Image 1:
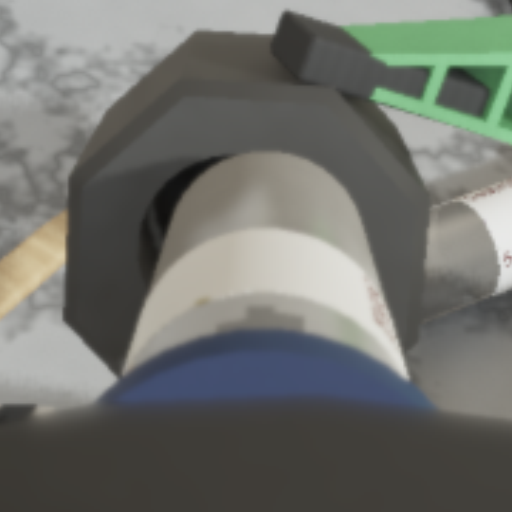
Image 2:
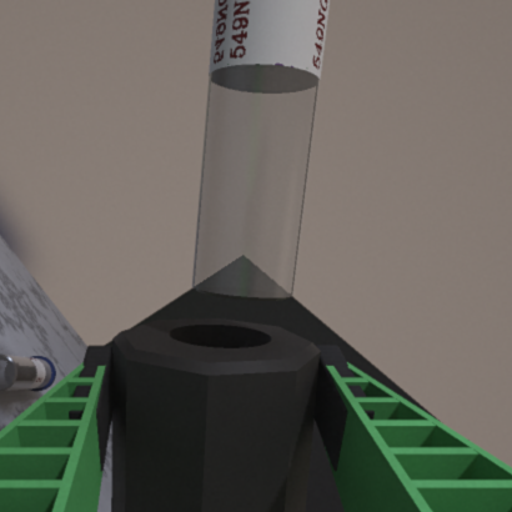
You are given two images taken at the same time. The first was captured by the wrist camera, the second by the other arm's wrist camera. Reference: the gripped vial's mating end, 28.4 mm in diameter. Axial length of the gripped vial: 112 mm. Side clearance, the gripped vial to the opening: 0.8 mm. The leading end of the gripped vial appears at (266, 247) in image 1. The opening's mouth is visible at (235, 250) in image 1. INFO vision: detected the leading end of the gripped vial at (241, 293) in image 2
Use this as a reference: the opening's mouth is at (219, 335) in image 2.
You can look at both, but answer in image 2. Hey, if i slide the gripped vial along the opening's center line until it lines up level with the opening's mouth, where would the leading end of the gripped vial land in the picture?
(239, 338)
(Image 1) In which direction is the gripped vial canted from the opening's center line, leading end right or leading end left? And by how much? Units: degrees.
0°
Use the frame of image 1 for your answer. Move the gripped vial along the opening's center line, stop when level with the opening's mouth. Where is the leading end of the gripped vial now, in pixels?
(265, 225)
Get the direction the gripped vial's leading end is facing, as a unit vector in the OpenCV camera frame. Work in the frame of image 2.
[-0.07, 0.97, 0.22]
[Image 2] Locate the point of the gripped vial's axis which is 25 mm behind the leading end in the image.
(251, 202)
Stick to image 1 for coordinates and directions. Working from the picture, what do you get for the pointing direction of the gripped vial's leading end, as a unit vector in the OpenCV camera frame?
[0.01, -0.16, 0.99]
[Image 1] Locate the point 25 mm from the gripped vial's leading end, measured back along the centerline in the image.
(265, 288)
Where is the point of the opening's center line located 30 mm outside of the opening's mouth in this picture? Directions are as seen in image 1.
(232, 308)
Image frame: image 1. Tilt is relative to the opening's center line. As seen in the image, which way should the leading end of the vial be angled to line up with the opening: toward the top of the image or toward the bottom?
top
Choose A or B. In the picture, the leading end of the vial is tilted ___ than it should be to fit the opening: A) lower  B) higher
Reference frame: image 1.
A
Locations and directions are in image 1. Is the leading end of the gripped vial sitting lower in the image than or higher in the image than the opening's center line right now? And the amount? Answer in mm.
3.9 mm higher
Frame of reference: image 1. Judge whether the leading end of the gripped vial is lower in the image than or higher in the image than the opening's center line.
higher
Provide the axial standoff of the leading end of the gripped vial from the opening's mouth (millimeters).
13.0
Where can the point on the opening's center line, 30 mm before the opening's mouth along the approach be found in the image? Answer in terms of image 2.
(225, 230)
